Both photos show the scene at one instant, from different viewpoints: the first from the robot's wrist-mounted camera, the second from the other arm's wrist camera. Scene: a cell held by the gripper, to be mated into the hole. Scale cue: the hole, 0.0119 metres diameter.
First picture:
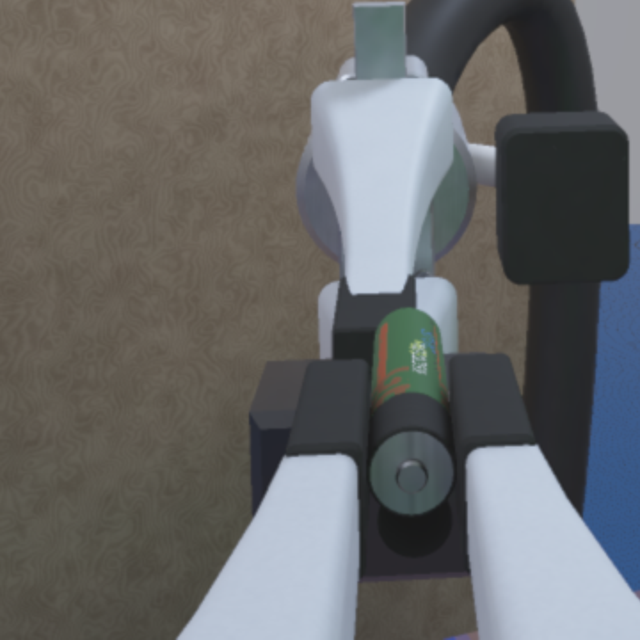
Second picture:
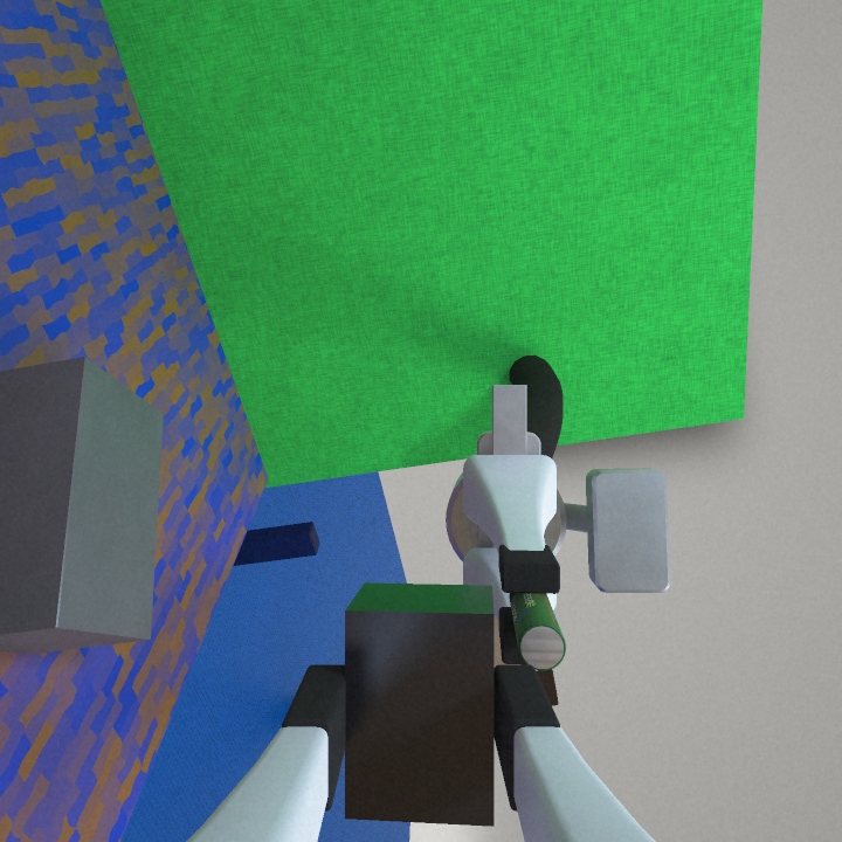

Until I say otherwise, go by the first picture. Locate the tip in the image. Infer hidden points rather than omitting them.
[408, 340]
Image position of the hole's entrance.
[414, 520]
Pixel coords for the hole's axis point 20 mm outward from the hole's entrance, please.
[417, 595]
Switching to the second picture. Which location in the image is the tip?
[542, 647]
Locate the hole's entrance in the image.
[412, 643]
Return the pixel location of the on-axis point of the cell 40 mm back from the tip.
[528, 599]
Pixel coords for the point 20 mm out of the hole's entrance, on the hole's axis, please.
[420, 617]
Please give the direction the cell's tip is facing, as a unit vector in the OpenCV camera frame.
[-0.09, 0.00, -1.00]
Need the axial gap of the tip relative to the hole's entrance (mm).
0.3 mm
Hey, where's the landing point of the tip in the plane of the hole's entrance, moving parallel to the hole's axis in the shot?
[542, 648]
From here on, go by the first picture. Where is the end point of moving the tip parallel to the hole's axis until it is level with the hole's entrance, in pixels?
[408, 339]
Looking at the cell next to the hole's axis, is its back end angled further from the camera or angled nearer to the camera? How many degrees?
0°
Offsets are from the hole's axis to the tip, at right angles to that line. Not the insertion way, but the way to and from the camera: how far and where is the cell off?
28.7 mm too close to the camera
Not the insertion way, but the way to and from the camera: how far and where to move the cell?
28.7 mm farther from the camera
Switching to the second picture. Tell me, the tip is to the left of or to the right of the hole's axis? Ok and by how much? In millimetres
right, 28.7 mm
